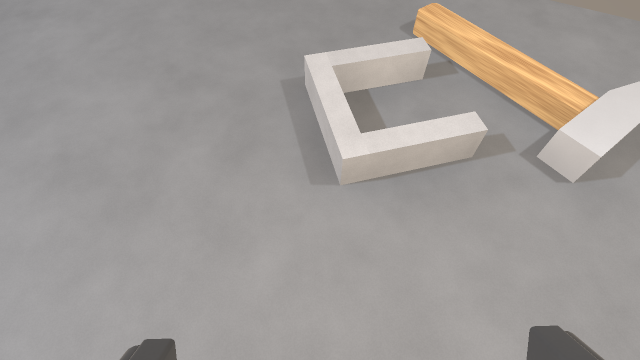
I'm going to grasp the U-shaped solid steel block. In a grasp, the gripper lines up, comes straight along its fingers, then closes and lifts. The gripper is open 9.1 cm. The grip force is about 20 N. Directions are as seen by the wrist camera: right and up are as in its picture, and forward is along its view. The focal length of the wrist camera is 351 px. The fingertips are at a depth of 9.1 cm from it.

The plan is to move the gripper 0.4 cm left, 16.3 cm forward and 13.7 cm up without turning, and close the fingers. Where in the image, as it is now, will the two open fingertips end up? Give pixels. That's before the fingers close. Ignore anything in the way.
[264, 53] and [389, 52]

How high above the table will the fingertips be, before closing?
3.3 cm

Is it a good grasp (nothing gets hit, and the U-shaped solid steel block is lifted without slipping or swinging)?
No.
